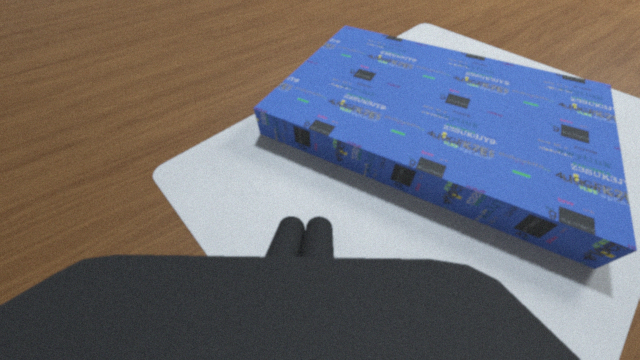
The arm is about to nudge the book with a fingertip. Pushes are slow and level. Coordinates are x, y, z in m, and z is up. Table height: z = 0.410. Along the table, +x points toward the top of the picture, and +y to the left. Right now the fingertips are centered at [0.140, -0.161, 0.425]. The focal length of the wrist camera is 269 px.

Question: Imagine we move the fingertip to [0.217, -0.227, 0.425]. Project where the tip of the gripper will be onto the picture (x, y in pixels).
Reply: [409, 124]

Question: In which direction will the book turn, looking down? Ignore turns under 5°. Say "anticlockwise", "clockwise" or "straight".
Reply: straight

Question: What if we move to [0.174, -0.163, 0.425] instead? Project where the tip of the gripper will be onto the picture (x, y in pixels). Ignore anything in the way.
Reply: [310, 177]
